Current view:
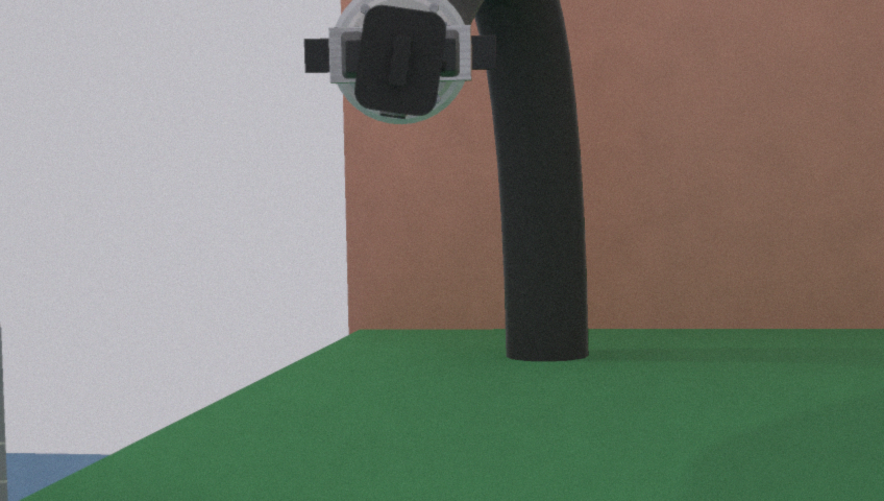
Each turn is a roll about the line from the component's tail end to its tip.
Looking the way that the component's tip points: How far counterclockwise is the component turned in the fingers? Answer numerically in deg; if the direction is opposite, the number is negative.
9
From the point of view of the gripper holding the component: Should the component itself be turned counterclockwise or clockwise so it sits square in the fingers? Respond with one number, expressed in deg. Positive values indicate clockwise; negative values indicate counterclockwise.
9
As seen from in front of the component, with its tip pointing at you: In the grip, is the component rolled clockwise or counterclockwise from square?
clockwise
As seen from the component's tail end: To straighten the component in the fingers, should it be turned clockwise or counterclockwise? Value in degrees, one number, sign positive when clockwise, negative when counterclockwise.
9
